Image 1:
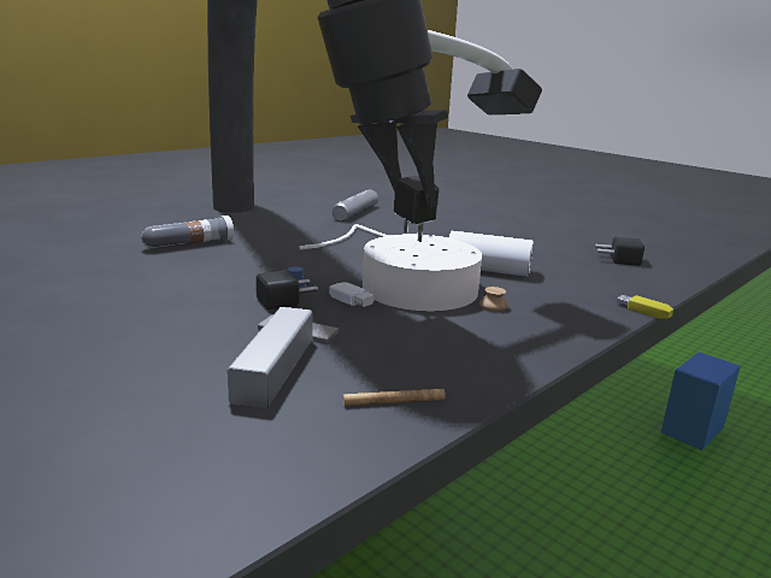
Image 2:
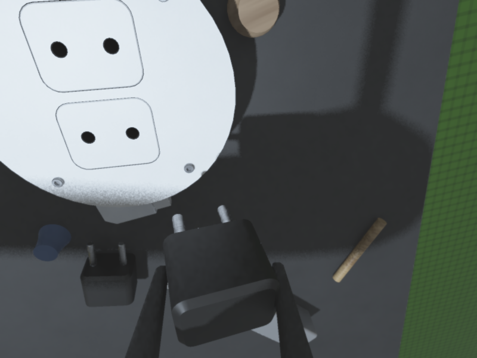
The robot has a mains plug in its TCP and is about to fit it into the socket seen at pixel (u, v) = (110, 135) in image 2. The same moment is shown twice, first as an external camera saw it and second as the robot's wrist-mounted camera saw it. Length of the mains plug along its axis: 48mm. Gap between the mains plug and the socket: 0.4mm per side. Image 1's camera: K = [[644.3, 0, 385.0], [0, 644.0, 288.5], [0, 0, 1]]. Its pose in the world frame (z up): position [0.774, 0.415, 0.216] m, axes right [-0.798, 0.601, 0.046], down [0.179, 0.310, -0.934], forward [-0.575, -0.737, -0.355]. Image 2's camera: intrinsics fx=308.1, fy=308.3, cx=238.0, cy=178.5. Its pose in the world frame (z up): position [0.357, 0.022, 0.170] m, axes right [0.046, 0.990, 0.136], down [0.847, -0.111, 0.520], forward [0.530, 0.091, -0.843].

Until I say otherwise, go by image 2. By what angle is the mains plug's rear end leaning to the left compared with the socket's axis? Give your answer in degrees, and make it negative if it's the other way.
-10
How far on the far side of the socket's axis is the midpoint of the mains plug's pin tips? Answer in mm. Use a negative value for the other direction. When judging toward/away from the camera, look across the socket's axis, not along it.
13
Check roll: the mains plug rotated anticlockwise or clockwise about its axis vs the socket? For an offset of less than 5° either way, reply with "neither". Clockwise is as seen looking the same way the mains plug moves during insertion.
neither
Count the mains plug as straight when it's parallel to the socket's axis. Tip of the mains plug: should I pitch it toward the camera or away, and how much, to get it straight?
Away, 2°
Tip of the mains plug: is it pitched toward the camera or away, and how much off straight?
Toward, 2°
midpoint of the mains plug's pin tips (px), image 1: [412, 236]
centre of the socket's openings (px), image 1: [408, 252]
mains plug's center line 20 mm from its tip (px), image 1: [414, 214]
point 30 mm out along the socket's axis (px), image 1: [410, 221]
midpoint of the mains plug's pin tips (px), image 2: [200, 212]
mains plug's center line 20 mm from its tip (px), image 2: [210, 248]
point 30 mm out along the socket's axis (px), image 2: [92, 169]
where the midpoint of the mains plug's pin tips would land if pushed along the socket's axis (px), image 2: [198, 177]
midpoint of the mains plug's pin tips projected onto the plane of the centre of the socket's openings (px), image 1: [410, 268]
